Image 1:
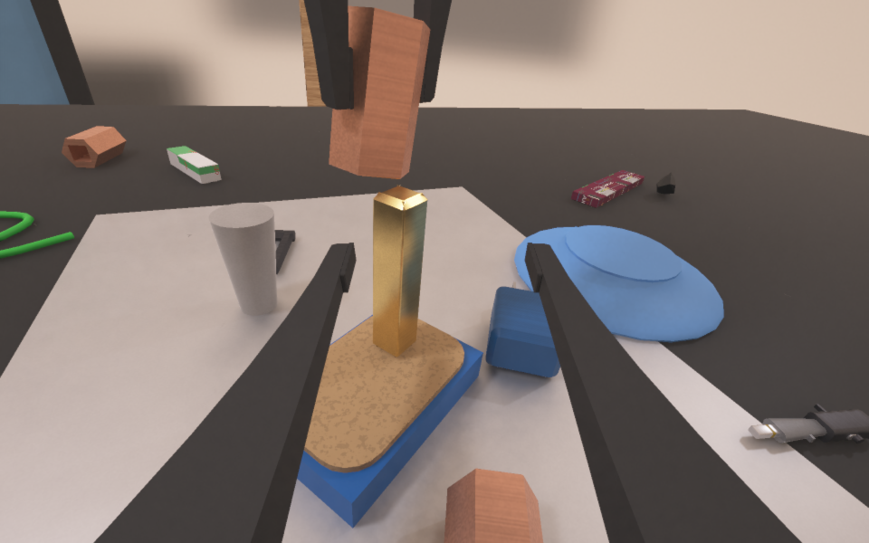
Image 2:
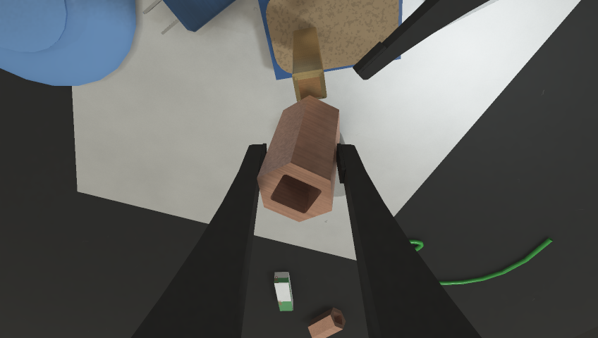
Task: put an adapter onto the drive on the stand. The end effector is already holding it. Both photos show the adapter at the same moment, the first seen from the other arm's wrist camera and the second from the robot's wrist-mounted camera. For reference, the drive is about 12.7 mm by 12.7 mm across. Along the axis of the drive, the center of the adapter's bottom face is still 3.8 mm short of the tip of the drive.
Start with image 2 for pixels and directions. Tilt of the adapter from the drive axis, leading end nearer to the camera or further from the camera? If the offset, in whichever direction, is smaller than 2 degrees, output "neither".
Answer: neither
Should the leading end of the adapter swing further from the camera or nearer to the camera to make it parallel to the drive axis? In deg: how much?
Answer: further, 0.9 degrees
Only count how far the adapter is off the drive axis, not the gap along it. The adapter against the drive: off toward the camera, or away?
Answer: away
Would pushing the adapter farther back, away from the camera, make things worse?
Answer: Yes
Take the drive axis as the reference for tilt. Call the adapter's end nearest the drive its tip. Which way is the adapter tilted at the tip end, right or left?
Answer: Right
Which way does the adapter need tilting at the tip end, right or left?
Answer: Left
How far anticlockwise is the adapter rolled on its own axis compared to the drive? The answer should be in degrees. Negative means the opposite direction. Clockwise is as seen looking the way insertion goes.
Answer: -34.3
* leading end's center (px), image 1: (370, 168)
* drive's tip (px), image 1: (401, 192)
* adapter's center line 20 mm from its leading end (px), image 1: (377, 102)
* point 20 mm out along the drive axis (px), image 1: (403, 126)
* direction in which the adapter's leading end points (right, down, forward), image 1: [-0.18, 0.90, 0.41]
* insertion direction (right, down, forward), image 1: [-0.09, 0.84, 0.53]
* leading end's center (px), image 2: (312, 123)
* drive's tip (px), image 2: (310, 88)
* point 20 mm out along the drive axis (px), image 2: (311, 112)
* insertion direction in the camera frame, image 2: [0.00, -0.62, 0.78]
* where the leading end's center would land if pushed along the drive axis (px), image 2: (311, 118)
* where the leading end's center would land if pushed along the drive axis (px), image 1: (370, 180)
